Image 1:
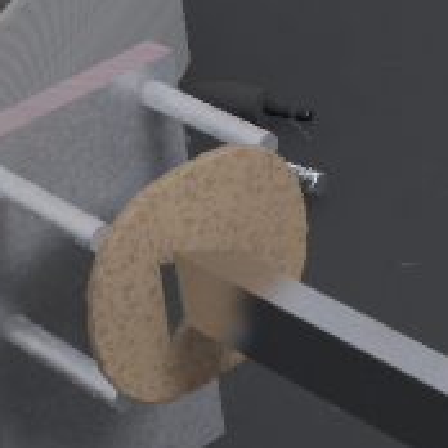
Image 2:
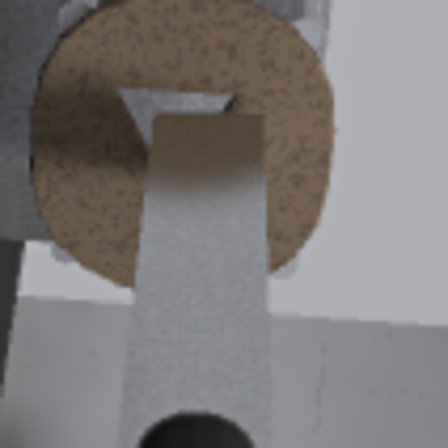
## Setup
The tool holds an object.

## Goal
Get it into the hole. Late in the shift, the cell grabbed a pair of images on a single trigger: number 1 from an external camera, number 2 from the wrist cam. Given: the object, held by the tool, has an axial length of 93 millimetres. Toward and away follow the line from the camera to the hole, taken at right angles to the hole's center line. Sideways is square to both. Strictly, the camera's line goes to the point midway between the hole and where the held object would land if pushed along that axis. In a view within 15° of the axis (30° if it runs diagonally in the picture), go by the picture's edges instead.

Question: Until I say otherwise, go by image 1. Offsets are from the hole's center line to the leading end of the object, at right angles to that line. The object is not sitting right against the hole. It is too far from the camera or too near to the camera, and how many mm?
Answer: Too near to the camera, by 3.7 mm.
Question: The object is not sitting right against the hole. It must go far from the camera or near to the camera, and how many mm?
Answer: Far from the camera, by 3.7 mm.
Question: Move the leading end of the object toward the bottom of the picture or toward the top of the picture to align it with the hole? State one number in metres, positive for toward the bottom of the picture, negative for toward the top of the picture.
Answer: +0.0036
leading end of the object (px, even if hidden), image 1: (196, 273)
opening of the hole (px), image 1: (187, 293)
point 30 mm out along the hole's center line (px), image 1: (302, 357)
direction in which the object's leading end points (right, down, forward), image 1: [-0.71, -0.16, 0.68]
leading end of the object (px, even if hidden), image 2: (208, 138)
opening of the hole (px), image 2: (172, 124)
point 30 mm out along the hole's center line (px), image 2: (161, 239)
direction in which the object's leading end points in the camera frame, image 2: [0.01, -0.40, 0.92]
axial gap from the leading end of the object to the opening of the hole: 0.0030 m
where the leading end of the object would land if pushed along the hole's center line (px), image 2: (208, 128)
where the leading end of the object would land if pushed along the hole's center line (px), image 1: (185, 267)
